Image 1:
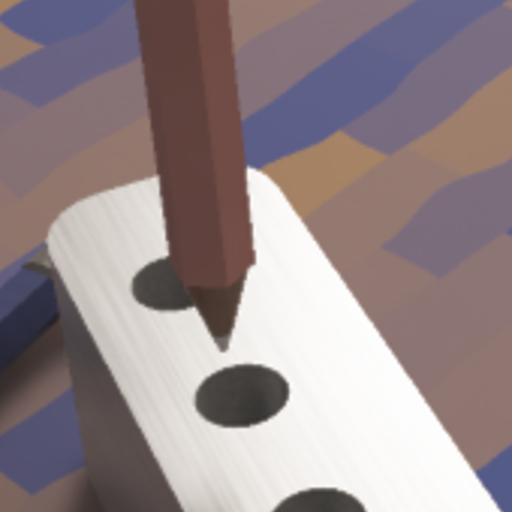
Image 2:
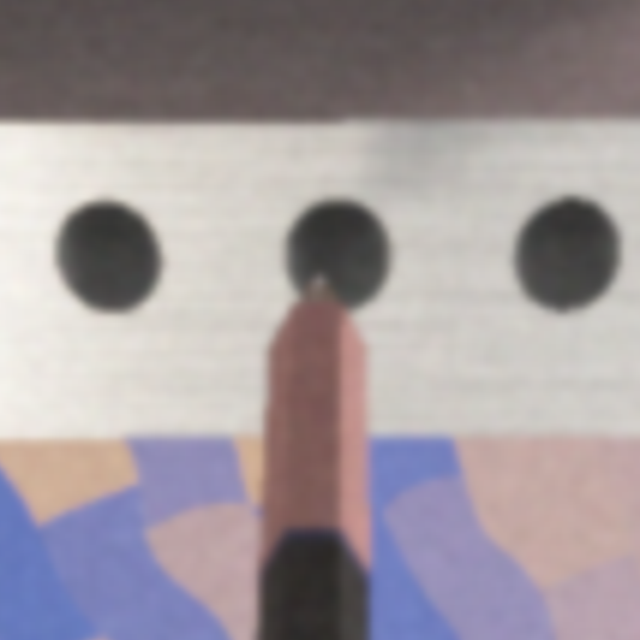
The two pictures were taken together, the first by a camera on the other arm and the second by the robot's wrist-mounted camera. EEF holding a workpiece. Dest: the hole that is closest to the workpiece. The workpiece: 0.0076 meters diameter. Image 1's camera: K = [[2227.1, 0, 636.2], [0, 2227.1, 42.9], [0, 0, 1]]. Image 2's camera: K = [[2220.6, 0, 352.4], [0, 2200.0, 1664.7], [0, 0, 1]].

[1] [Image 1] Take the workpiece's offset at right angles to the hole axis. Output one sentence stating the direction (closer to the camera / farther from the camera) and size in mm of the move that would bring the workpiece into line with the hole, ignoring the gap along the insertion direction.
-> Move it 1.8 mm farther from the camera.
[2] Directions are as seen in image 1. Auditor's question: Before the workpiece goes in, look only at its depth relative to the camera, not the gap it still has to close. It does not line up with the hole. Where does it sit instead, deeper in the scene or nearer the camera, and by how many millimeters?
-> Nearer the camera, 1.8 mm
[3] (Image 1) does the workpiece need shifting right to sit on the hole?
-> yes
